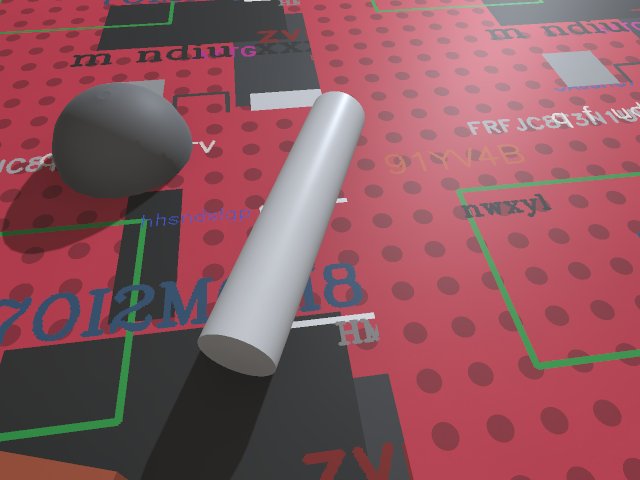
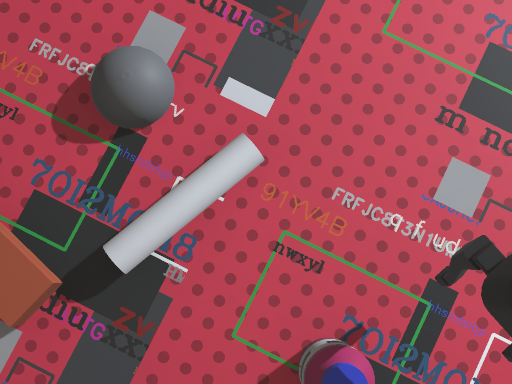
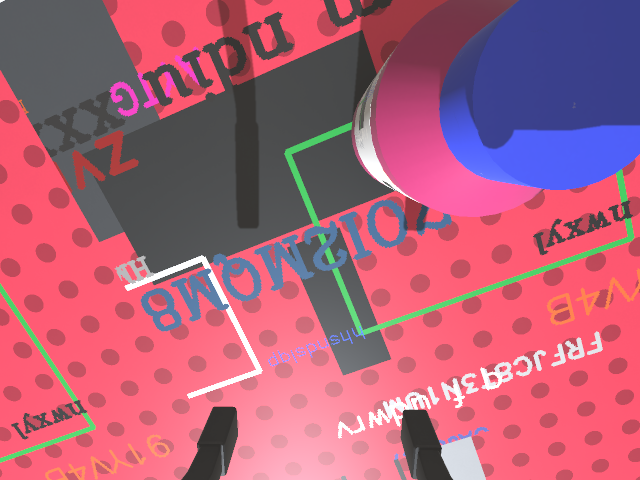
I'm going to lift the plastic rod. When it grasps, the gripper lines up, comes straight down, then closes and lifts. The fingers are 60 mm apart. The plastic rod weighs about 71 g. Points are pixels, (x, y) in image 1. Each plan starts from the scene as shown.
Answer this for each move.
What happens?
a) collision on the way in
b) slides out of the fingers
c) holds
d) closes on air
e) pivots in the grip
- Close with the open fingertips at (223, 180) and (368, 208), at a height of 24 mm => b
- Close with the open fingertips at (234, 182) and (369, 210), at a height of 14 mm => c
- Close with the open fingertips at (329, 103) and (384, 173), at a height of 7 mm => b
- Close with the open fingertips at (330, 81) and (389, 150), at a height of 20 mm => b
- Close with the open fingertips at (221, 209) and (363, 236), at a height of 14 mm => c
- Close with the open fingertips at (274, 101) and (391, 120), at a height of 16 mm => c
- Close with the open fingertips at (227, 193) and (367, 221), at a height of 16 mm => c
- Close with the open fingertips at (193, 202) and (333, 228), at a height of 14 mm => c
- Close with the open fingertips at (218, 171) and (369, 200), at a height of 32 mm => d
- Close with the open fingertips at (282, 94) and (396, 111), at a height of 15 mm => d
